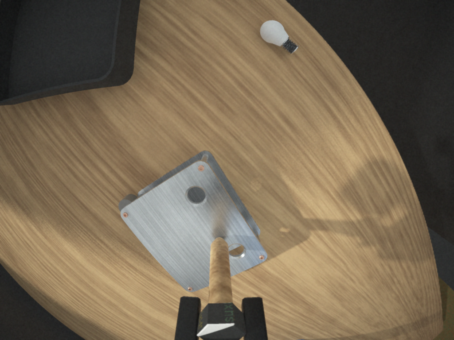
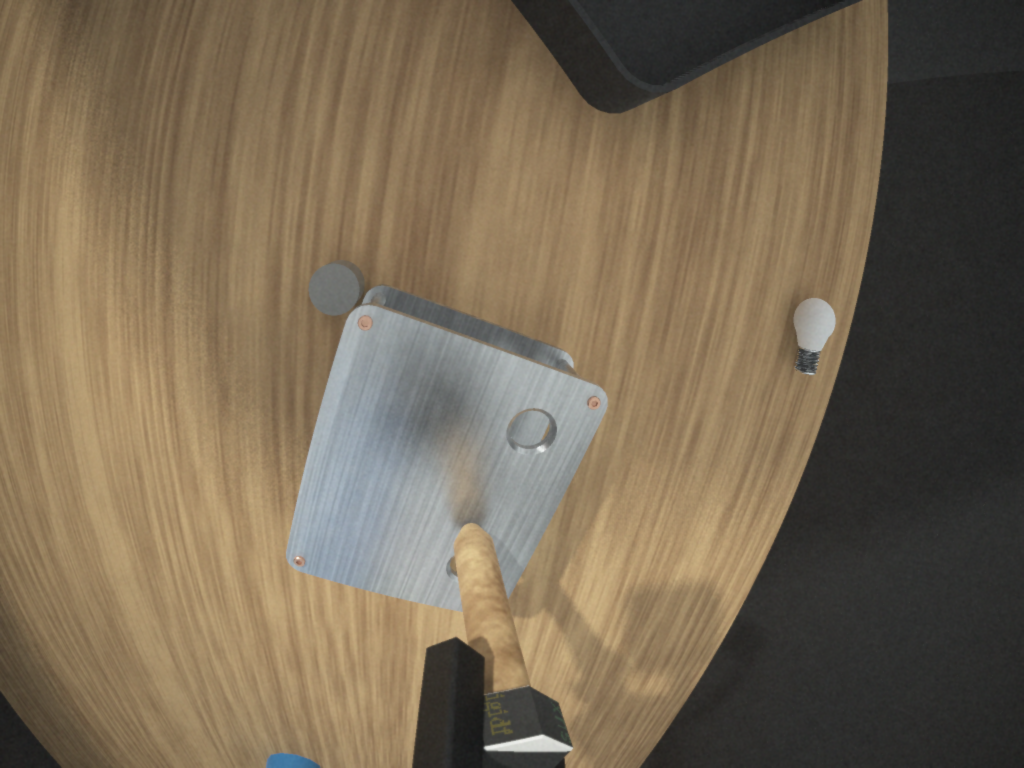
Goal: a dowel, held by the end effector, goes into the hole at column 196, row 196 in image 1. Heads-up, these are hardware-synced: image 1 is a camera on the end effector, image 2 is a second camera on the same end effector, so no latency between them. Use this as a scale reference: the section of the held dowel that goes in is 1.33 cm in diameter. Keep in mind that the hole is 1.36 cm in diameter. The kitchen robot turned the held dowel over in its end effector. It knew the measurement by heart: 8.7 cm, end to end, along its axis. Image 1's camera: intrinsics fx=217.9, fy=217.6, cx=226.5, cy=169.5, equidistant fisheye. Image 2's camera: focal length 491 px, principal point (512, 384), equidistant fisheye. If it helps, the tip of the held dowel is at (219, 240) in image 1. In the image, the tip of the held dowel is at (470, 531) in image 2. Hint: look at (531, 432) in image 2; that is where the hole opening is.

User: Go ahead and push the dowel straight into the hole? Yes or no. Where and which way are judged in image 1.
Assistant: No. Shift the dowel 22.0 mm left and 35.1 mm to the near side. Then slide it straight in.
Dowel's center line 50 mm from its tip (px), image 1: (220, 285)
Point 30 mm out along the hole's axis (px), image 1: (190, 214)
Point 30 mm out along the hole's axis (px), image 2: (554, 479)
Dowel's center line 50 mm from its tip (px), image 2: (492, 641)
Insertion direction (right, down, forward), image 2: [-0.16, -0.33, 0.93]
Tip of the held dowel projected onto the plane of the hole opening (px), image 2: (470, 529)
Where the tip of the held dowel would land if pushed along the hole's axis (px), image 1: (219, 240)

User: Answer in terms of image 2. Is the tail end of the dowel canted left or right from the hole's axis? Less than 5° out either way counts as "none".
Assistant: none
